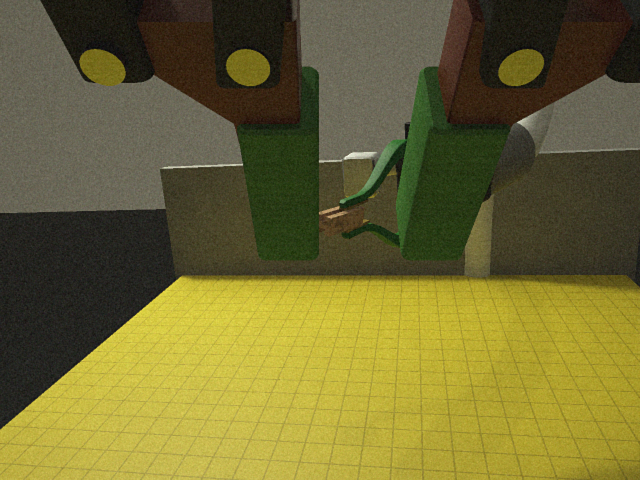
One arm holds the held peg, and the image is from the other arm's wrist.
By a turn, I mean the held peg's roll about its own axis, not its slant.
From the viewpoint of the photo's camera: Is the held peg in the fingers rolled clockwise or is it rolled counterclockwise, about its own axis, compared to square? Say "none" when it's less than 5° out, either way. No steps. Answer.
Clockwise
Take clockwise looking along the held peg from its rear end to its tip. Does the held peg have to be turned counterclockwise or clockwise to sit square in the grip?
Clockwise
